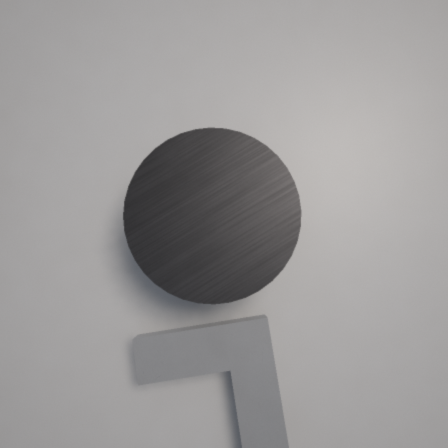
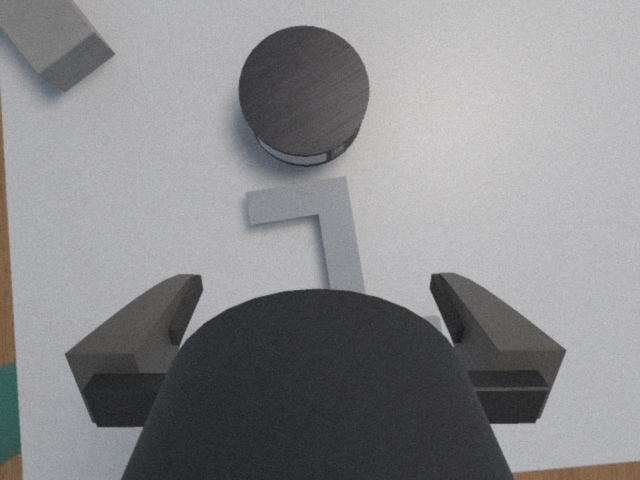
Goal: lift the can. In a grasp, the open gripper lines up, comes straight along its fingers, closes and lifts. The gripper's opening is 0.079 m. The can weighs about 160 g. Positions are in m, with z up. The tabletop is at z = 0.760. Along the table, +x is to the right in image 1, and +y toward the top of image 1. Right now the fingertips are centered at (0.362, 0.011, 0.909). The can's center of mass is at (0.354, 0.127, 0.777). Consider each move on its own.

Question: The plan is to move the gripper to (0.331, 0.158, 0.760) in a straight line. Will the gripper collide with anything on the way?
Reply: Yes.

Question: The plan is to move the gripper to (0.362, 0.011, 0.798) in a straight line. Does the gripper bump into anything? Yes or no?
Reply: No

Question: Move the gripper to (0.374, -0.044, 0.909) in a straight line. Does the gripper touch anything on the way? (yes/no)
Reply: no
